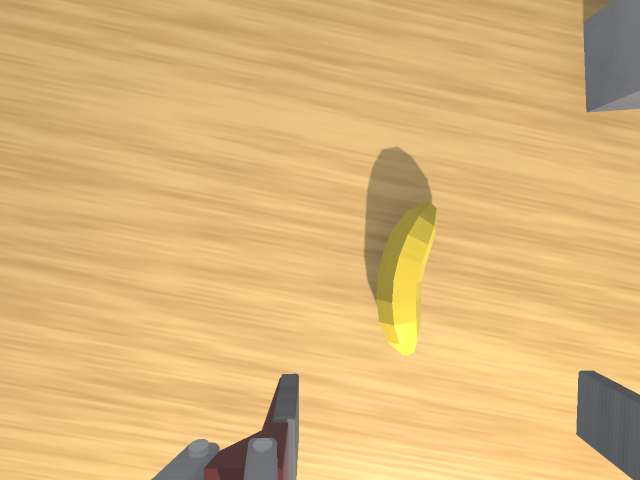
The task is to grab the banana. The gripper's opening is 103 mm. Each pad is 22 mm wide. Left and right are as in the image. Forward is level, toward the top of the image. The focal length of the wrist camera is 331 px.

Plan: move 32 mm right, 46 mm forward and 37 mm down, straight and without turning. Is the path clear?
Yes.
